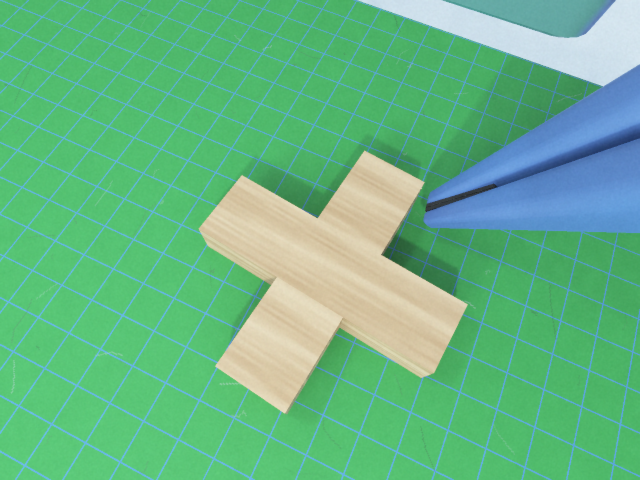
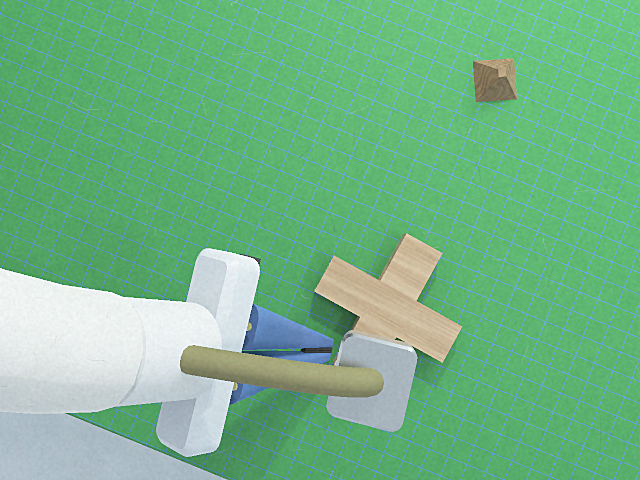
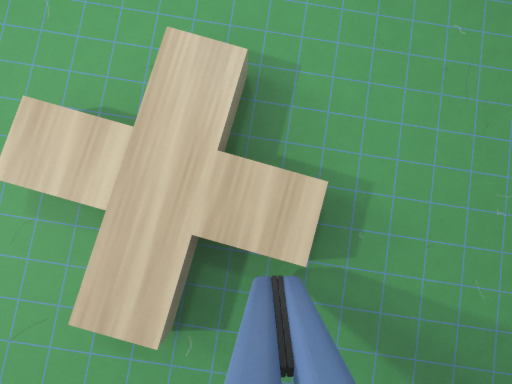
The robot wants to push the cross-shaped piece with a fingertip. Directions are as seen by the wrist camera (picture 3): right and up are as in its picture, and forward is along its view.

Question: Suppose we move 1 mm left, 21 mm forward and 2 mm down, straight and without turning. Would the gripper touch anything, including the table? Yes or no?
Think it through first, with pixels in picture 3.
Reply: Path of the gripper's tip: (276, 280) to (272, 271)
Height above the table: 13 mm to -8 mm
After 12 mm, a finger hits the table at (270, 279).
Answer: Yes
